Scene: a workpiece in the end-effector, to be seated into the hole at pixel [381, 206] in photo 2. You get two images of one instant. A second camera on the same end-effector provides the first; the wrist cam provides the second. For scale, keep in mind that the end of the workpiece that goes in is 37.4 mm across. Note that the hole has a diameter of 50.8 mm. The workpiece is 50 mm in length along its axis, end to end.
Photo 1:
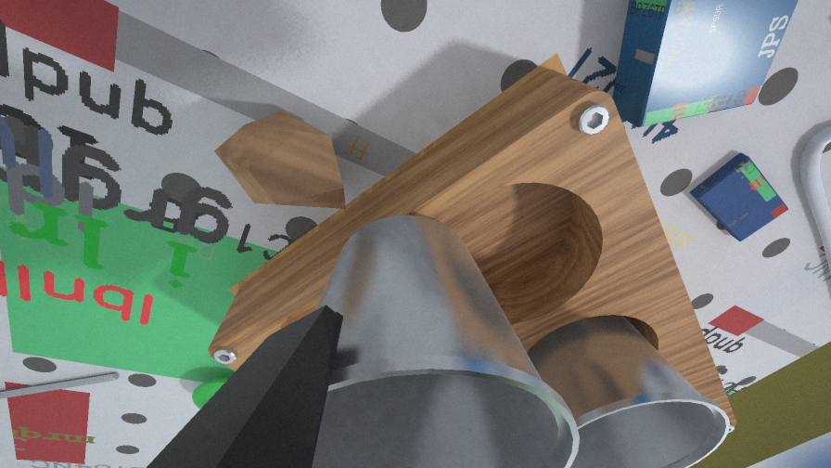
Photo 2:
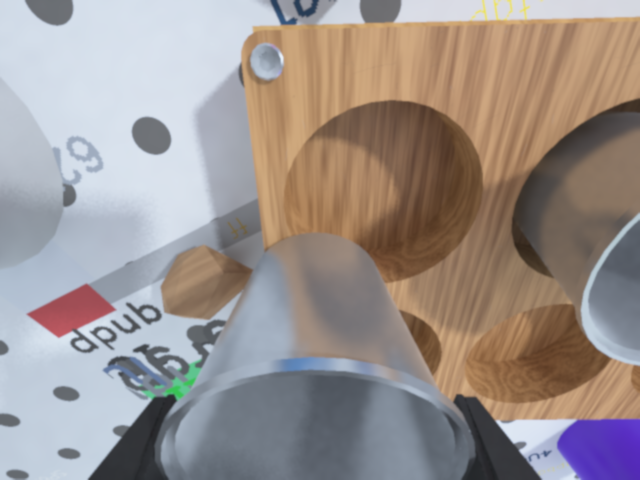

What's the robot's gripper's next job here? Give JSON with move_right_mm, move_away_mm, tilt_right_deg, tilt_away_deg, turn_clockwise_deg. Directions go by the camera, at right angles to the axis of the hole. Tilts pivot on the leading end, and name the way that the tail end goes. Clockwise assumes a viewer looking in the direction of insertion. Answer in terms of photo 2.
{"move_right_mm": 21.0, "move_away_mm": -22.7, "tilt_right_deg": 0, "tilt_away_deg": 0, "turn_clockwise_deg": 0}
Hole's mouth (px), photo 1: (512, 263)
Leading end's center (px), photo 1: (404, 273)
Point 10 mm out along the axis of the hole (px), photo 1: (523, 287)
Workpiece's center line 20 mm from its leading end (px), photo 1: (407, 328)
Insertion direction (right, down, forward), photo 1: [-0.06, -0.55, 0.83]
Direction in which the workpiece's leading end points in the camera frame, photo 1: [-0.06, -0.55, 0.83]
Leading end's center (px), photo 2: (316, 287)
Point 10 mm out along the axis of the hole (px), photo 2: (388, 224)
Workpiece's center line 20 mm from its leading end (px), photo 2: (315, 339)
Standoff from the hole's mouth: 1 mm
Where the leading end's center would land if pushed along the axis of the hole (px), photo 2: (316, 285)
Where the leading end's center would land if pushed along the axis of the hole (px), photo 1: (404, 270)
